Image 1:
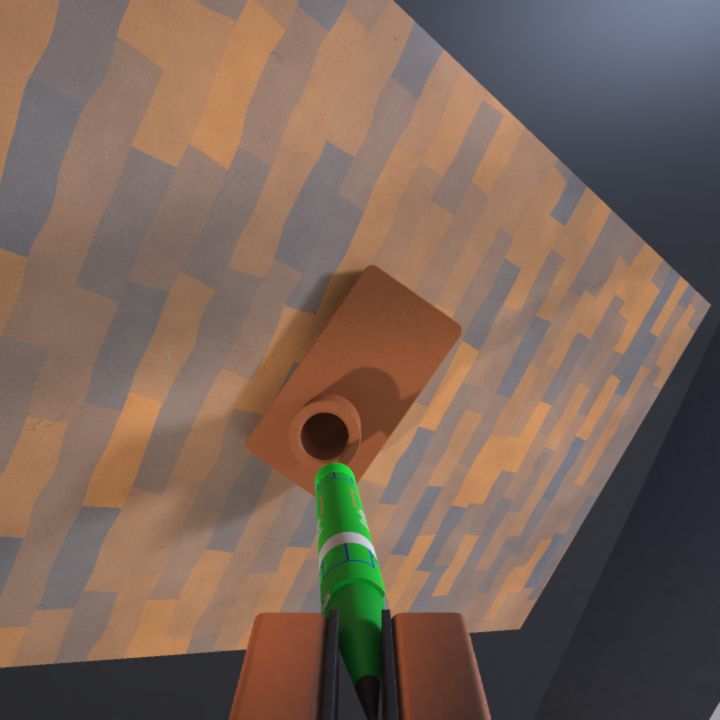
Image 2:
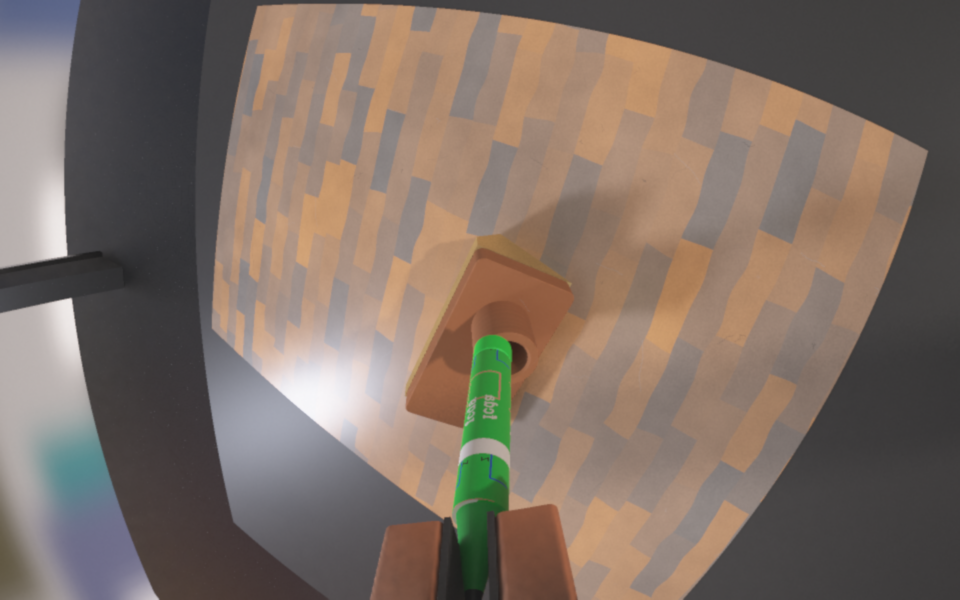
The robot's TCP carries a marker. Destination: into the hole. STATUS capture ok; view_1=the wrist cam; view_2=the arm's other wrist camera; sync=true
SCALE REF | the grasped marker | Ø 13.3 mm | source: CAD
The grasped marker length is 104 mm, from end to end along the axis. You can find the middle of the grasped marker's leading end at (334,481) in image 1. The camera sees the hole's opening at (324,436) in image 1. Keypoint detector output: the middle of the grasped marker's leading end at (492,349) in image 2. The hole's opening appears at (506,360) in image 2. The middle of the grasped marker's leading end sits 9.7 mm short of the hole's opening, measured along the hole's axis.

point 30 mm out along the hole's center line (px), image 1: (317,454)
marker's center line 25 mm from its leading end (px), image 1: (339,509)
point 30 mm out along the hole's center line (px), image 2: (515,412)
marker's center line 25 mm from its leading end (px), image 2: (489,390)
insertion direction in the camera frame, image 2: [-0.05, -0.49, 0.87]
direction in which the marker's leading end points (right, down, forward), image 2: [0.07, -0.44, 0.90]
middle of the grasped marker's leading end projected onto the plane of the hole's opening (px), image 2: (490,334)
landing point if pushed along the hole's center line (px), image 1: (336,474)
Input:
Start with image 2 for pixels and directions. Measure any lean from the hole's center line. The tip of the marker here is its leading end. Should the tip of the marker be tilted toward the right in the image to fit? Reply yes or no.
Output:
no
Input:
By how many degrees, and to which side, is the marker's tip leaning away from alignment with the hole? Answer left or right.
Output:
5.8 degrees, right
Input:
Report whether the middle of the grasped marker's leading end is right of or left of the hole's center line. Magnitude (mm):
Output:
4.5 mm left
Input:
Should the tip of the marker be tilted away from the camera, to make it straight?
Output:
No
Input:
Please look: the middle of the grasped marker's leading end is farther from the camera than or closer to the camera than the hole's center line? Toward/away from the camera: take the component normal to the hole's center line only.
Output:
closer
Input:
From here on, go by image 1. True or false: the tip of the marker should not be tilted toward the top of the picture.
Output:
True
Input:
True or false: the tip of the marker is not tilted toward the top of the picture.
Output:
False
